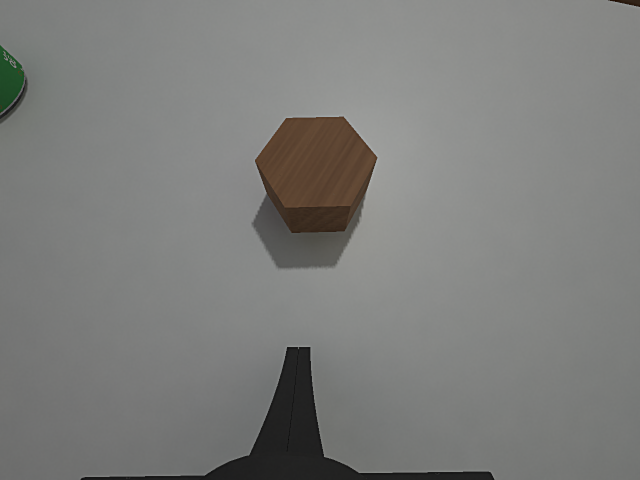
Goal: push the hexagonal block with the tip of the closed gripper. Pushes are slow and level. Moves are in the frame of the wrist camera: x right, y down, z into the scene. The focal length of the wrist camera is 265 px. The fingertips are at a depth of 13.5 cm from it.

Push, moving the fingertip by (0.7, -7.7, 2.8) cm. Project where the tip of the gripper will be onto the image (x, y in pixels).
(313, 209)

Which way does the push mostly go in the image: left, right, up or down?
up

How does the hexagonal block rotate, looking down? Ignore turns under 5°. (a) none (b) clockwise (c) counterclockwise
a
